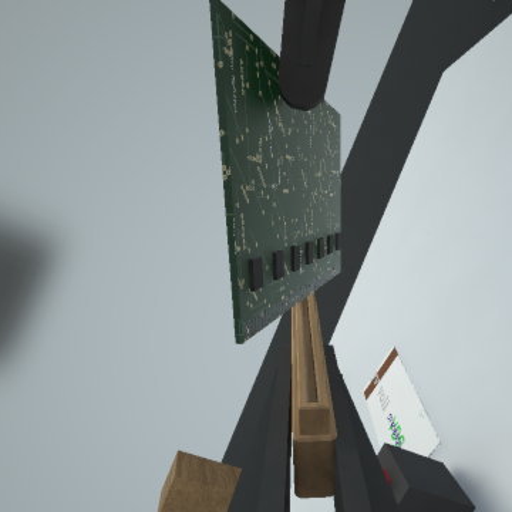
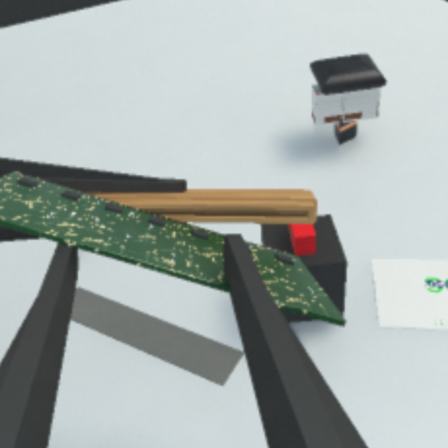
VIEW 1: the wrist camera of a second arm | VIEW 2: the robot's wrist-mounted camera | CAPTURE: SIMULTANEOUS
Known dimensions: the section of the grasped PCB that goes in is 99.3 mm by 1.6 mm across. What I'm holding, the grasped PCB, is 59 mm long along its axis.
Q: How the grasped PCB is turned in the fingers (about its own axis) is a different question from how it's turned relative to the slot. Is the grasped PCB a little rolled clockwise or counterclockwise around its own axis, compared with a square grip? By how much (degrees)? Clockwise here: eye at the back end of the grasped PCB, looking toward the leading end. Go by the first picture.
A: 18 degrees clockwise

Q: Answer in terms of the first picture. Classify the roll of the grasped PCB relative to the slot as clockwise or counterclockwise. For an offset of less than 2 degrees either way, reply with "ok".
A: Clockwise

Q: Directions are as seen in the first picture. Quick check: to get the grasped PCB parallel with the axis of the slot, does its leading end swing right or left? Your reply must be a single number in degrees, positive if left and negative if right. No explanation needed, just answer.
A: 0

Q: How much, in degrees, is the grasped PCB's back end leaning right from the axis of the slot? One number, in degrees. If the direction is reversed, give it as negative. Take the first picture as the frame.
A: 0

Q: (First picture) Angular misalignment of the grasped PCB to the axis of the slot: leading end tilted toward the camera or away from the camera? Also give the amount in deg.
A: 8 degrees toward

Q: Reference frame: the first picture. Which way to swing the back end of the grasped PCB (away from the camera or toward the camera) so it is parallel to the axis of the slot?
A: Toward

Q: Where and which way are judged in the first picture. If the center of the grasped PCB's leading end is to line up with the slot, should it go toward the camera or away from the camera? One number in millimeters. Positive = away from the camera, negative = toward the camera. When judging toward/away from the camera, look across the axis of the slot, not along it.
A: 0
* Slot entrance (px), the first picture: [306, 314]
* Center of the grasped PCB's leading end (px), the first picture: [305, 296]
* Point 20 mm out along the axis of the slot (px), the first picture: [305, 252]
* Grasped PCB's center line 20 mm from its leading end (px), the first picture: [304, 229]
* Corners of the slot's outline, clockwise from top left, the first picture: [300, 273], [304, 273], [317, 395], [308, 395]
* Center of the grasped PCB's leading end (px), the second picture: [156, 216]
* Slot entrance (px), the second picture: [159, 212]
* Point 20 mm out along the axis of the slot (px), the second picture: [149, 225]
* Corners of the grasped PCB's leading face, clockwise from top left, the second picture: [21, 173], [290, 253], [288, 258], [20, 178]
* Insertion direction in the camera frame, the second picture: [0.17, -0.23, 0.96]
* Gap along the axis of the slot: 6 mm
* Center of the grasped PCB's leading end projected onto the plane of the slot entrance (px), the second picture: [159, 212]
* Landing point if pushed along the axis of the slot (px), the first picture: [306, 314]
